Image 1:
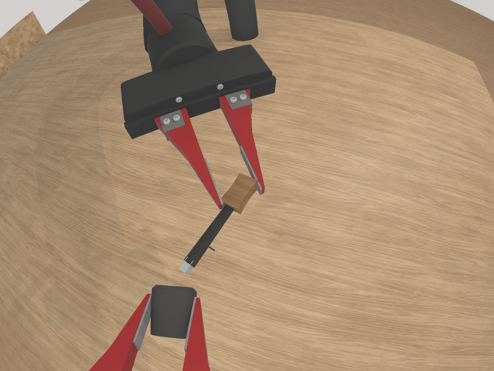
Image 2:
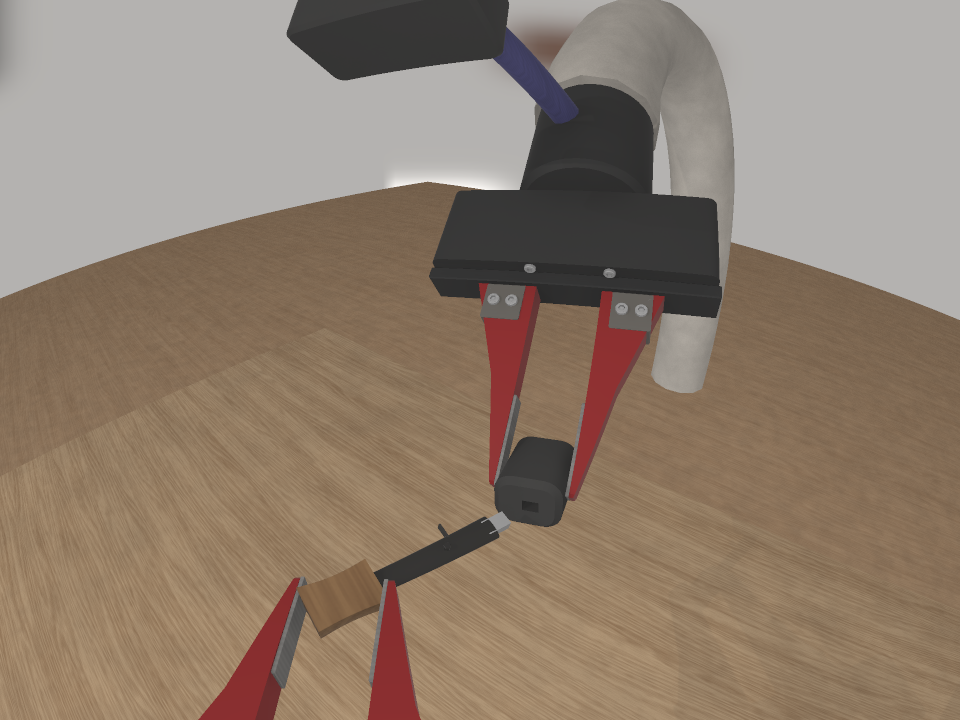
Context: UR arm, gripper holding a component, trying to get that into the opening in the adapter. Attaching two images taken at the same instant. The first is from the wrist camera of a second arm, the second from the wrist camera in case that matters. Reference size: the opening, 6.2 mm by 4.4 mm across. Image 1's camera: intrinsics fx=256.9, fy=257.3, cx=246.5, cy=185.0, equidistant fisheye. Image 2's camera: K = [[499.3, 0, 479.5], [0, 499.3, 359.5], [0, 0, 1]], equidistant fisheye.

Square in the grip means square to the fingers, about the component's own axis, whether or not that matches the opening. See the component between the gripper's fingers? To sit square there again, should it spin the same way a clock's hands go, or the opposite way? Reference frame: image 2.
It should spin the opposite way to a clock's hands, by 22°.
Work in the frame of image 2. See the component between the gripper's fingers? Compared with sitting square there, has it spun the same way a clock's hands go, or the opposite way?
It has spun the same way as a clock's hands, by 22°.
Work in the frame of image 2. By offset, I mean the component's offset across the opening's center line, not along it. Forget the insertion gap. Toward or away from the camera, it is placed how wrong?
Too far away from the camera
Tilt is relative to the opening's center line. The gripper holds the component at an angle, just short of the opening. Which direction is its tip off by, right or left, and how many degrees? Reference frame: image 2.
Right, 32 degrees
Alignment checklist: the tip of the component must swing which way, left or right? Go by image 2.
left
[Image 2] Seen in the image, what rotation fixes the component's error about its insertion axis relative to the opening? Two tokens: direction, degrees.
anticlockwise 22
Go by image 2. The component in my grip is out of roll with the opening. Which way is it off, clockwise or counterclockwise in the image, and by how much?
Clockwise, by 22°.
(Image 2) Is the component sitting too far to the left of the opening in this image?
Yes
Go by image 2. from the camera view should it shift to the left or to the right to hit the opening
to the right
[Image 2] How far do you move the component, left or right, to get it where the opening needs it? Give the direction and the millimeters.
5.9 mm right
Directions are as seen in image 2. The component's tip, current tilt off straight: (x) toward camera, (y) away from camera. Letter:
x
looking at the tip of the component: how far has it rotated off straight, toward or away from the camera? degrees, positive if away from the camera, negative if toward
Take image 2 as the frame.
-12°
